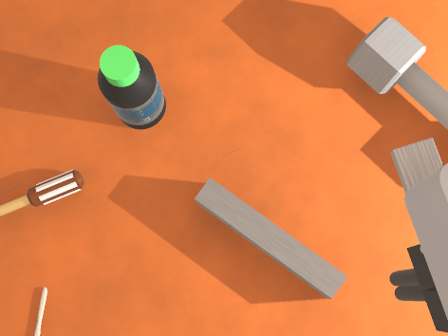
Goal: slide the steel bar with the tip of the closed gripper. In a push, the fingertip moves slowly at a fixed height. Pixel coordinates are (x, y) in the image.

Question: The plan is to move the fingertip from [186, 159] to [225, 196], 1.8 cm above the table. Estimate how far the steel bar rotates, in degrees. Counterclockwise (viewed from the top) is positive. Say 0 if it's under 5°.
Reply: 0
